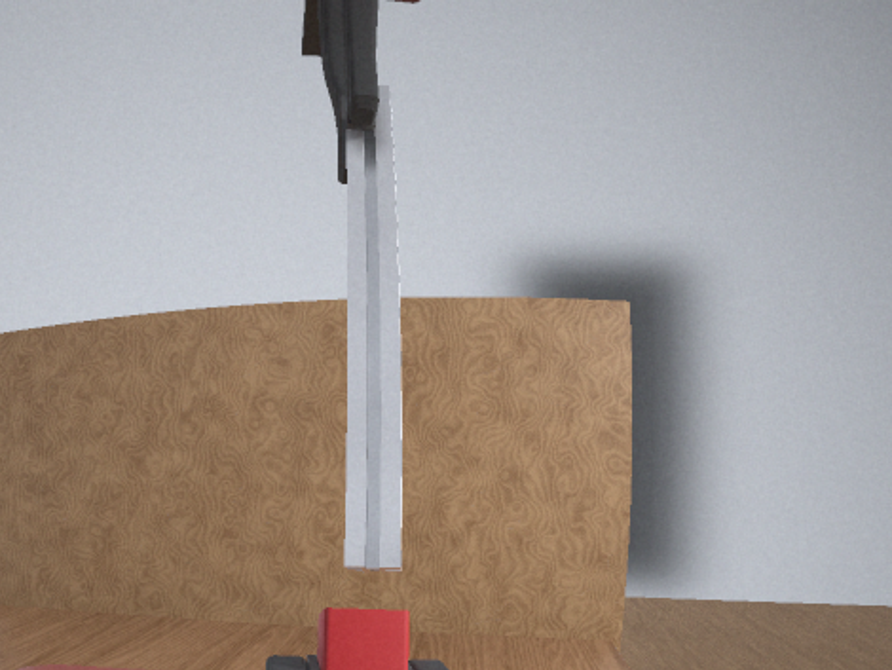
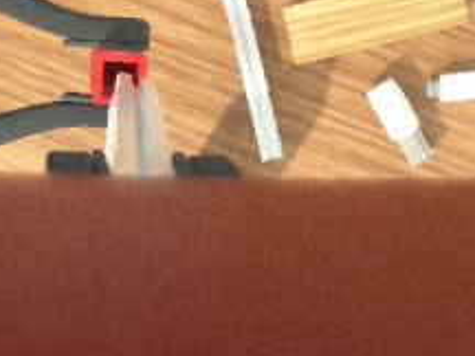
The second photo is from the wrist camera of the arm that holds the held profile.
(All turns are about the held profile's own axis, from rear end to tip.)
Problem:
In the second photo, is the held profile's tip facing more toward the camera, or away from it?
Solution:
away
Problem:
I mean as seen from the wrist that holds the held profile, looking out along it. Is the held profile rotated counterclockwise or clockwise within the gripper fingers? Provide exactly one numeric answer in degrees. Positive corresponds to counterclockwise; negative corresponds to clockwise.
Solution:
-12.0
